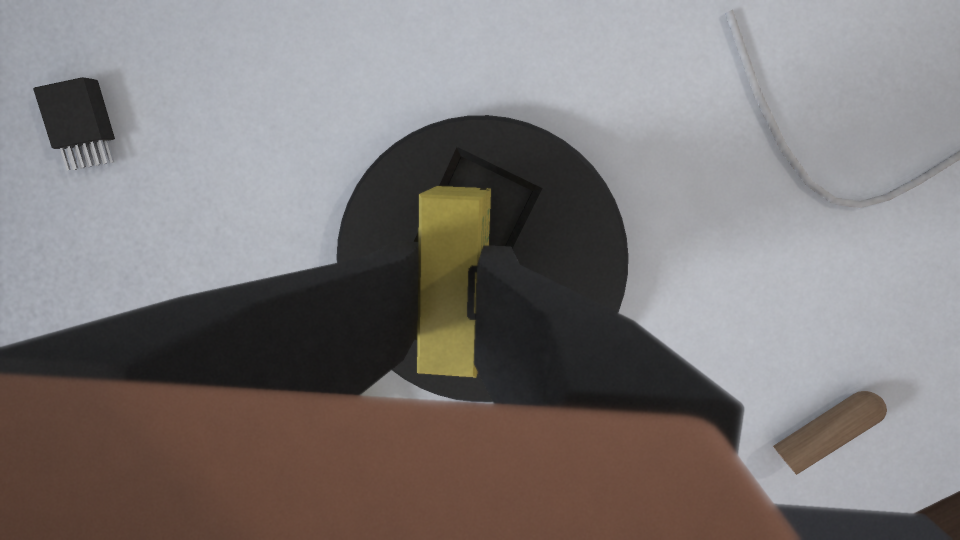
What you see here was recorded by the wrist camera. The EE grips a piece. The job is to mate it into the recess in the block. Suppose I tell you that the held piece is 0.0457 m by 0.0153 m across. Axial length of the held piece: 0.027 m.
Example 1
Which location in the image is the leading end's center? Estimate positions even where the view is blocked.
(461, 266)
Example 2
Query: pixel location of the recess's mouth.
(457, 257)
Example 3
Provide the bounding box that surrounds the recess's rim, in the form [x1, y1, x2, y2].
[385, 156, 533, 351]
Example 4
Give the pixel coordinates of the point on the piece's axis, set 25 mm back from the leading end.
(449, 287)
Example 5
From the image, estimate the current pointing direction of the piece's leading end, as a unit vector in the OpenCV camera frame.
[0.10, -0.23, 0.97]
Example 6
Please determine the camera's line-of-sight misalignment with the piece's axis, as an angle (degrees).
14°
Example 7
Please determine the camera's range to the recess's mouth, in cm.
16.9 cm
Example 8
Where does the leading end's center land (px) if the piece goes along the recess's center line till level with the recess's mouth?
(462, 264)
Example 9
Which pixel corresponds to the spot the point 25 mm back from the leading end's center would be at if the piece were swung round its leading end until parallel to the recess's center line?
(452, 285)
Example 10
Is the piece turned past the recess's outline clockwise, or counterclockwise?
counterclockwise
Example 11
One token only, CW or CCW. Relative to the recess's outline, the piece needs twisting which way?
CW
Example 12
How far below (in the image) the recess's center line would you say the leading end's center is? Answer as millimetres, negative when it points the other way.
2
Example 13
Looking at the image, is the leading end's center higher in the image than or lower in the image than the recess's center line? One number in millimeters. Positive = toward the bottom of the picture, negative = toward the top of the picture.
2
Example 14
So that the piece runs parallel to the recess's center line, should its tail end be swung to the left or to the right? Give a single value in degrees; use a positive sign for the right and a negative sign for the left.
2
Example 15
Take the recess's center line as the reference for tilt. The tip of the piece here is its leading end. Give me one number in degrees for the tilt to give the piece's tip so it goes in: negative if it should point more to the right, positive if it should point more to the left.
+2°
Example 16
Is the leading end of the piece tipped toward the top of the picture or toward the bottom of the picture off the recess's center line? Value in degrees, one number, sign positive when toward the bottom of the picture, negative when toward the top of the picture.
-1
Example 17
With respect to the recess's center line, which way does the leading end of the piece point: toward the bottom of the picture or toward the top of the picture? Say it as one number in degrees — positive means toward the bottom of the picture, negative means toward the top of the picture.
-1
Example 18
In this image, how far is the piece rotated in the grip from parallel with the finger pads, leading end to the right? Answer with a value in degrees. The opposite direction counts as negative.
2
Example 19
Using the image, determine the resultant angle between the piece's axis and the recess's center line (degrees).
2°
